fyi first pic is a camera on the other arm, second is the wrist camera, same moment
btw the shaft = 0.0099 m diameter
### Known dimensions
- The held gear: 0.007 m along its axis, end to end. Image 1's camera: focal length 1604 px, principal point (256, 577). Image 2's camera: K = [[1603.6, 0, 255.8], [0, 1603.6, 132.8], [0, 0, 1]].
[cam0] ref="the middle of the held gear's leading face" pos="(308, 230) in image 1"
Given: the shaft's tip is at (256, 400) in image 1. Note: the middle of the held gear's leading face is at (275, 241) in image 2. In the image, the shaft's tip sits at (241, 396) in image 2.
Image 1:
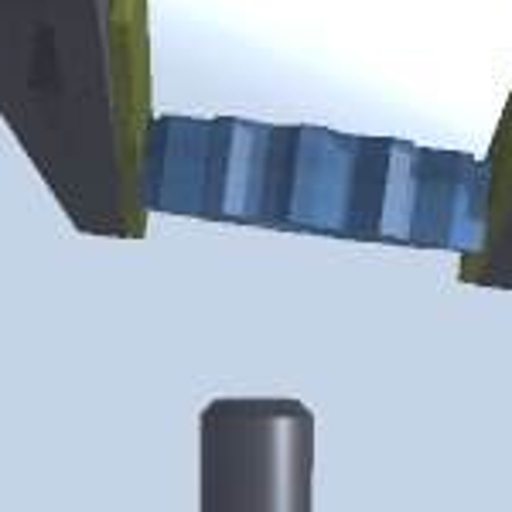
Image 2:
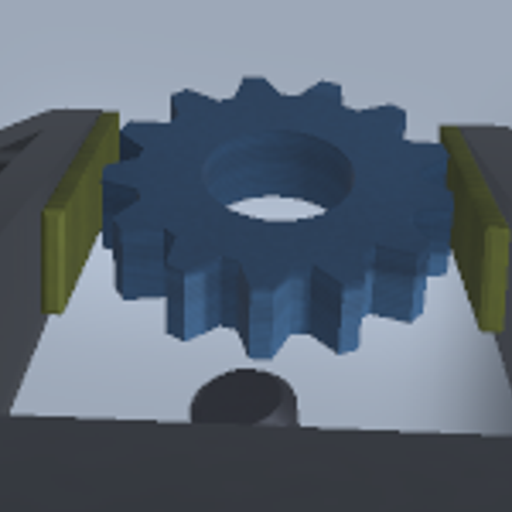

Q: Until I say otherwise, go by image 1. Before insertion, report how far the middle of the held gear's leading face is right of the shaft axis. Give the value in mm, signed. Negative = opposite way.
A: 4
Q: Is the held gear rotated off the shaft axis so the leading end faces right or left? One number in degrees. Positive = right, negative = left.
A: -7
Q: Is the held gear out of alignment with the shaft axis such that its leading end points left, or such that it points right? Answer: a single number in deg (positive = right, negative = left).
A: -7
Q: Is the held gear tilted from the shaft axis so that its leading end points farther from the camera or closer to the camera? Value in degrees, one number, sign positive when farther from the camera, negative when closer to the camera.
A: 0
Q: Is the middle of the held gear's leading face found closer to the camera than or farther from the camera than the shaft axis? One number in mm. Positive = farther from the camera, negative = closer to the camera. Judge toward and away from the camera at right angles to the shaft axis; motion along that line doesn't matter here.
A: 4
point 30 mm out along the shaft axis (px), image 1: (256, 38)
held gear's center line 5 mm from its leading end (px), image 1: (315, 171)
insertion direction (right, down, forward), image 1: [0.00, 0.98, 0.18]
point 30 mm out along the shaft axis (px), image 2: (200, 125)
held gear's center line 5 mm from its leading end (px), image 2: (277, 196)
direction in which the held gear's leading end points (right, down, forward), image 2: [-0.02, 0.82, 0.57]
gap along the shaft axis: 15 mm
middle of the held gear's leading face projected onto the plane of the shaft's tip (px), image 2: (291, 364)
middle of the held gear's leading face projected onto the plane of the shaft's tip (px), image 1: (307, 397)
